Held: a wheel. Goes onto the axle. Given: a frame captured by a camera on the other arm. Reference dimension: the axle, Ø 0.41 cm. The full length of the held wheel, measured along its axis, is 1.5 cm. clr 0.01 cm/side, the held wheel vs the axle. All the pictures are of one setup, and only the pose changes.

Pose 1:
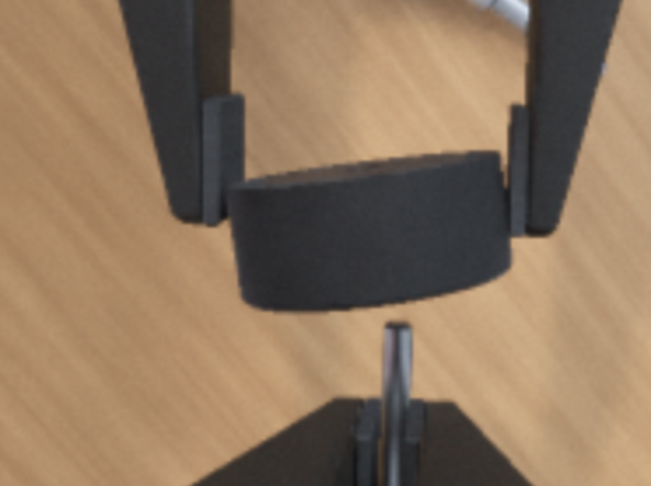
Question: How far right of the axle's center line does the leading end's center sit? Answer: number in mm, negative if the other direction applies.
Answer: -2.8

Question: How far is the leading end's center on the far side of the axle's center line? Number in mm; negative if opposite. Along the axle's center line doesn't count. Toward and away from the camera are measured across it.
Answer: 2.3
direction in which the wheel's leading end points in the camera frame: [0.12, 0.98, 0.14]

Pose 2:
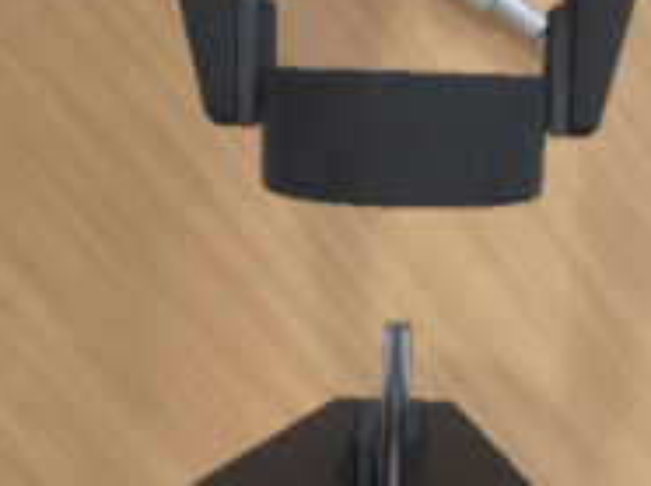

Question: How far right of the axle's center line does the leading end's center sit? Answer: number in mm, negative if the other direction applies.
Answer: 0.0

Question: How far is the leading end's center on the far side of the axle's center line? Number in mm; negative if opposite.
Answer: 0.0
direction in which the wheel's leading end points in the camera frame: [-0.03, 0.99, 0.16]

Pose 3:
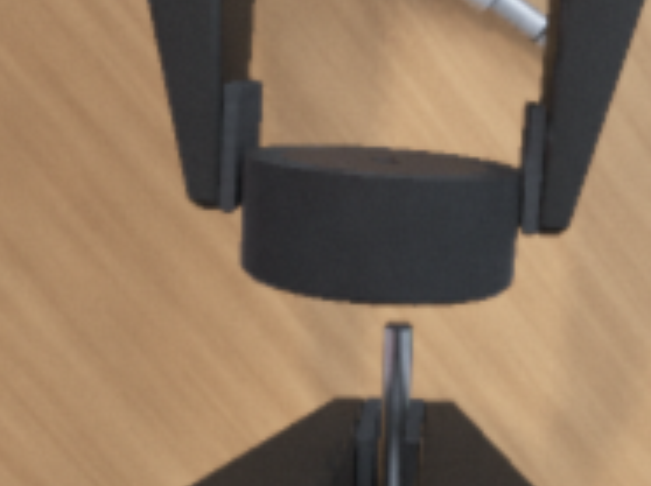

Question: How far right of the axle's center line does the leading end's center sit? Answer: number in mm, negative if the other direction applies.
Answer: -3.0

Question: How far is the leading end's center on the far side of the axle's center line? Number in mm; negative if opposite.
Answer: 3.0
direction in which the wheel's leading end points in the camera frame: [-0.07, 0.98, 0.18]

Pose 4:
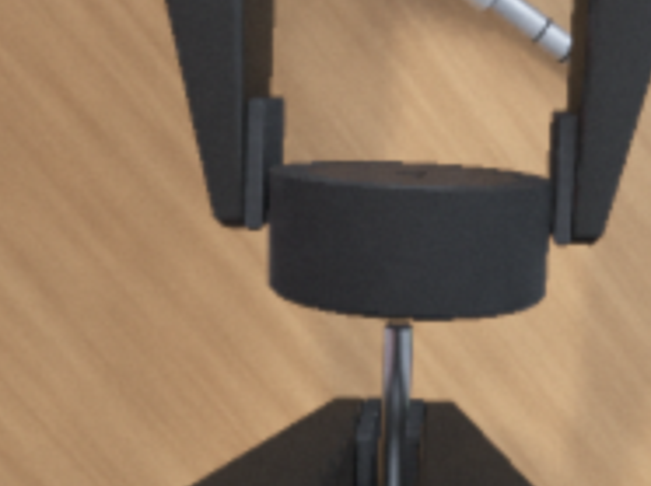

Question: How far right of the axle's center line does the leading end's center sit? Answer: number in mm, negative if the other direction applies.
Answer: 1.0

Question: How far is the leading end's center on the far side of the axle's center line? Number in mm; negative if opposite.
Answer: -0.4
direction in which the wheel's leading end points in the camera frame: [-0.05, 0.99, 0.16]

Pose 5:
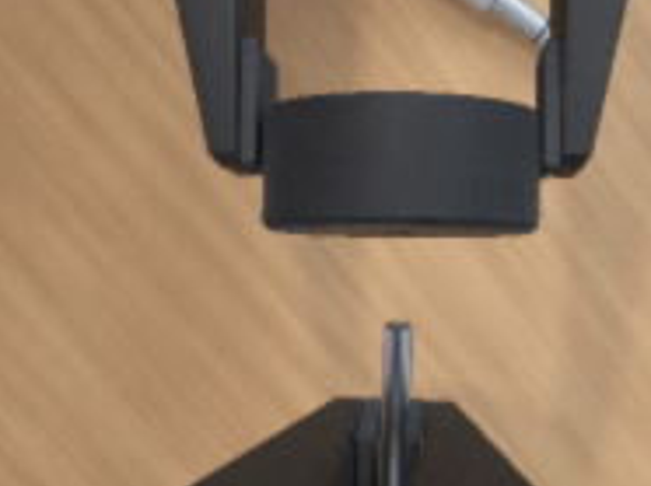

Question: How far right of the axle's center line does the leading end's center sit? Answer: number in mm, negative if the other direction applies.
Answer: 0.0

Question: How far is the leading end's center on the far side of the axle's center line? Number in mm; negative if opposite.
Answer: 1.3
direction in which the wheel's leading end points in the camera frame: [-0.01, 1.00, -0.04]
